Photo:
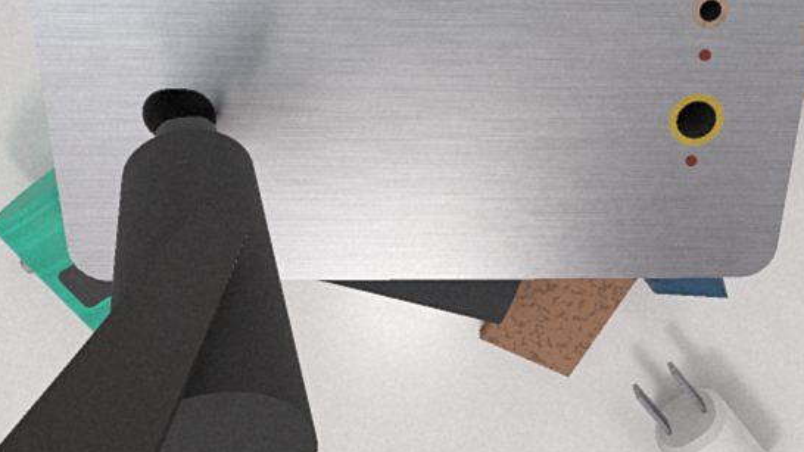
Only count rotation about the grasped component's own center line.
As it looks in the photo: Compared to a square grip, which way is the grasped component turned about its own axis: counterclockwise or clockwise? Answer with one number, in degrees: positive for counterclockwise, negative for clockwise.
+21

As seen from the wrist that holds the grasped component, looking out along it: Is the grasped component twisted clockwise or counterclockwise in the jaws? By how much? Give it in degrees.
21 degrees counterclockwise

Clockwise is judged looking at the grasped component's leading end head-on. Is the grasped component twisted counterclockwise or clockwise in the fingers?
clockwise

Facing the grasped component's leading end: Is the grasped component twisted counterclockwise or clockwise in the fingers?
clockwise
